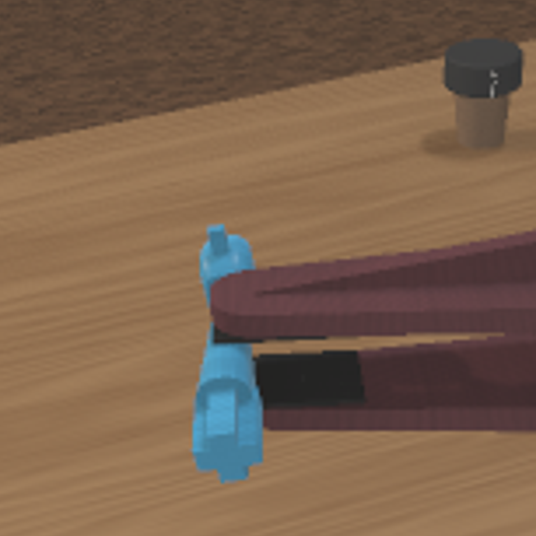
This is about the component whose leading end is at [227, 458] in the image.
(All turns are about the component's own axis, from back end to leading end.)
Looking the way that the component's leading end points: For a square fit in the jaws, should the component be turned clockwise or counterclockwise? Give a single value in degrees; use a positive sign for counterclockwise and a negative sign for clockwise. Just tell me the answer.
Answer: 8
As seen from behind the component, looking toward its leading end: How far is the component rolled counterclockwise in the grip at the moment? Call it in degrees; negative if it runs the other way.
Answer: -8
